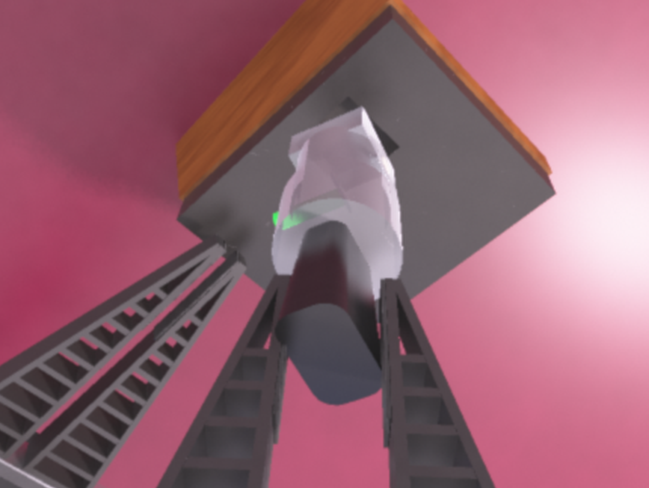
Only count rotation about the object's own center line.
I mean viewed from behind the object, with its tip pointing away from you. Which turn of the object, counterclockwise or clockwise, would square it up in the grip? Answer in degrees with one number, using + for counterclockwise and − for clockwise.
-27

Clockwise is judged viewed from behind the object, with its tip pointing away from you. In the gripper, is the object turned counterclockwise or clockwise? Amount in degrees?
27° counterclockwise

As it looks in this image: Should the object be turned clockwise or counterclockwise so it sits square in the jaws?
clockwise

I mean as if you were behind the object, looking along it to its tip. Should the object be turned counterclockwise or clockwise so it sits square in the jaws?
clockwise
